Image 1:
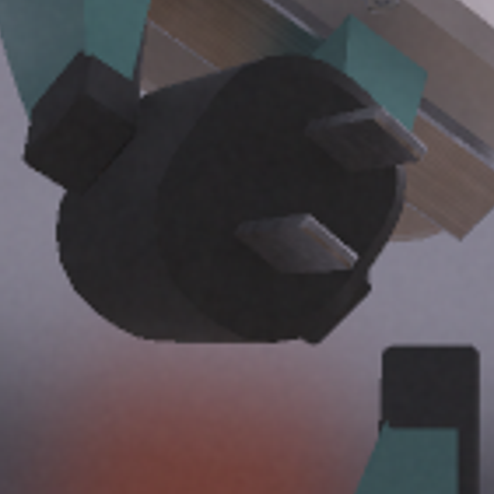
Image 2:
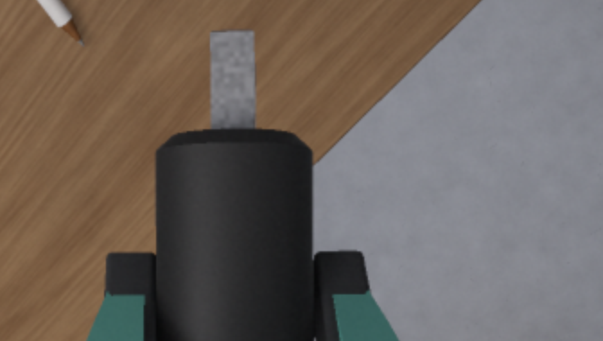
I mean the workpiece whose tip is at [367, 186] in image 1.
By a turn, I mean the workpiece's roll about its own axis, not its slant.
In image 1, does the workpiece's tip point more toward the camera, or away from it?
toward

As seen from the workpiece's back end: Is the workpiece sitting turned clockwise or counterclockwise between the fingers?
counterclockwise

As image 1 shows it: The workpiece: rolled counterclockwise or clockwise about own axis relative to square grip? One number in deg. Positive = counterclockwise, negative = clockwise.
-6
